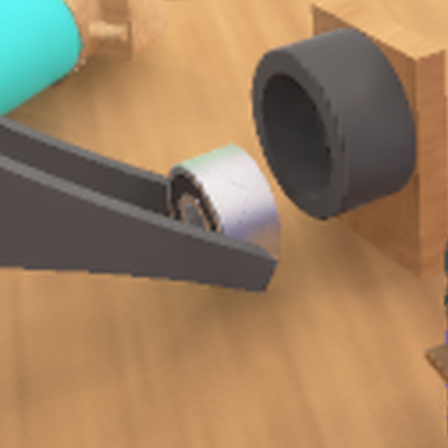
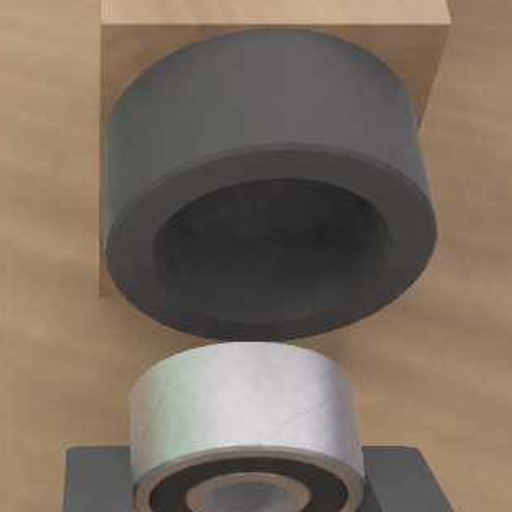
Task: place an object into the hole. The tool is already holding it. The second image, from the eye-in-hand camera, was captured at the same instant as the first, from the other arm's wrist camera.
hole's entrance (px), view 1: (295, 135)
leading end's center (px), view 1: (249, 203)
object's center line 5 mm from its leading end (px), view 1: (221, 214)
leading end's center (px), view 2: (241, 398)
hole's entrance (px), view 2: (269, 256)
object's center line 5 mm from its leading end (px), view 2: (244, 450)
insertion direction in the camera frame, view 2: [0.00, -0.80, 0.60]
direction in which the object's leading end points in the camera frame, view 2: [0.01, -0.82, 0.57]
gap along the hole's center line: 8.1 mm
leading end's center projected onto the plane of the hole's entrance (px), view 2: (235, 322)
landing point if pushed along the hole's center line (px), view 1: (292, 187)
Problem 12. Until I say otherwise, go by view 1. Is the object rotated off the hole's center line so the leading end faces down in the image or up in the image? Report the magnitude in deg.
up, 1°
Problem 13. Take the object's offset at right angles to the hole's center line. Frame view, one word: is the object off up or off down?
down
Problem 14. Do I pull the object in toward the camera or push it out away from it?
Pull it in toward the camera, 7.2 mm.
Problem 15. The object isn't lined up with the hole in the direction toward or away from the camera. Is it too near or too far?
Too far
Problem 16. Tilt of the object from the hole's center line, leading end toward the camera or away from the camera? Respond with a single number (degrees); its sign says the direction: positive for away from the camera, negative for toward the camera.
-2
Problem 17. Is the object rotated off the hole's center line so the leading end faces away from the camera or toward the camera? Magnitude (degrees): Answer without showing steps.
toward, 2°
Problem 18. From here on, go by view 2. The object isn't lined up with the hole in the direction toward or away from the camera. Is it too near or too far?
Too far
